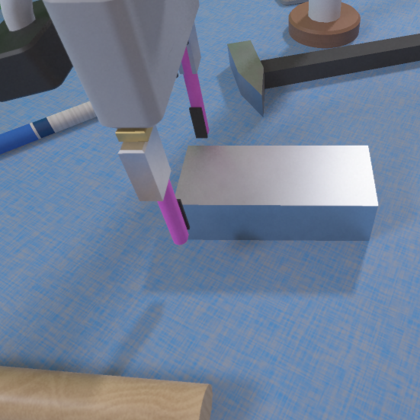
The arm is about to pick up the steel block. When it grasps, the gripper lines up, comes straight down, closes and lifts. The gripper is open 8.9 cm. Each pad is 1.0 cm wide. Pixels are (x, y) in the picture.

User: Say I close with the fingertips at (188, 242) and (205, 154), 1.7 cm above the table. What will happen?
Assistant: It swings in the fingers, since they grip too far from its center of mass.
